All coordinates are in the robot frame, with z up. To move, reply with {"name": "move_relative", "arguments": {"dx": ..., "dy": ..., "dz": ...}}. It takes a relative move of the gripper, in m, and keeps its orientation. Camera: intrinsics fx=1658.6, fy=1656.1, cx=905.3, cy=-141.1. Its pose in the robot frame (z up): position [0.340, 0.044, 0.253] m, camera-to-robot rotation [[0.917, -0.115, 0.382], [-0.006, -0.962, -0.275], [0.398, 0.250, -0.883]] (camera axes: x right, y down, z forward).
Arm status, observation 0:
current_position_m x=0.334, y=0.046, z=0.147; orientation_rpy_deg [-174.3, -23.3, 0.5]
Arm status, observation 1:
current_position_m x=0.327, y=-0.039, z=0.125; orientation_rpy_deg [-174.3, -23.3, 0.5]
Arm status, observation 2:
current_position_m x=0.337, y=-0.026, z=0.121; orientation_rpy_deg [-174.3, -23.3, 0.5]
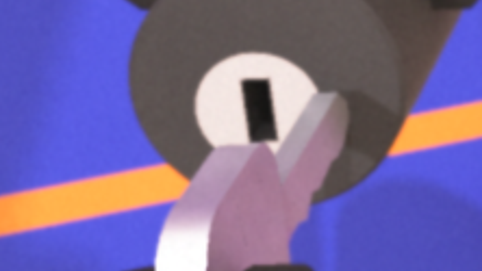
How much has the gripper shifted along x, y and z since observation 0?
x=0.003, y=-0.072, z=-0.026
